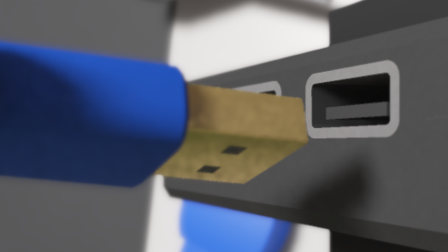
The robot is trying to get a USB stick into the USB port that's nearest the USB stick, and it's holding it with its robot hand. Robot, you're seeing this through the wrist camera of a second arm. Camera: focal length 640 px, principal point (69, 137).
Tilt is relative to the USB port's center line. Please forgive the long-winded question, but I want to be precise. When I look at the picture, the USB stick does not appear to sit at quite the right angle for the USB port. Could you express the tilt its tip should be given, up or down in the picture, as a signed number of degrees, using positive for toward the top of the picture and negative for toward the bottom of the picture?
+5°
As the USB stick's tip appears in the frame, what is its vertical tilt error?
Tip tilted down
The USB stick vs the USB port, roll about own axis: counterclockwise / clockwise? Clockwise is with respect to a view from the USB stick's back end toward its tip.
counterclockwise
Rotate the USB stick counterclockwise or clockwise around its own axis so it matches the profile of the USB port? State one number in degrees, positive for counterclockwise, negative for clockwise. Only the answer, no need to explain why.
-21
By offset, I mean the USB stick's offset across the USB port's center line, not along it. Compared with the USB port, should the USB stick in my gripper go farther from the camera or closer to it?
It should go farther from the camera.
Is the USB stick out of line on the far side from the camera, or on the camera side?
On the camera side, 2 mm.
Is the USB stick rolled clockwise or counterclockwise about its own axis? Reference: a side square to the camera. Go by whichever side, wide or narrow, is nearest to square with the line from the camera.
counterclockwise
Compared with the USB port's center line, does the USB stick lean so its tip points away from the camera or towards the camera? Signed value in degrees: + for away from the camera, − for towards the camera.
-1
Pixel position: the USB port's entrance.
(347, 102)
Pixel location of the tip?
(272, 144)
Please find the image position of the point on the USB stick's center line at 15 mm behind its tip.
(126, 127)
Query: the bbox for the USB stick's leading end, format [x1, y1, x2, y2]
[240, 97, 310, 184]
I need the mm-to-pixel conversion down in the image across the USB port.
9.5
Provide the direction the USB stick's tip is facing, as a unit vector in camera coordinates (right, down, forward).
[0.97, 0.10, 0.22]
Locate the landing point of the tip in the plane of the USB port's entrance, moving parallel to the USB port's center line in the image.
(361, 144)
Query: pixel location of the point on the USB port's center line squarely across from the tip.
(260, 100)
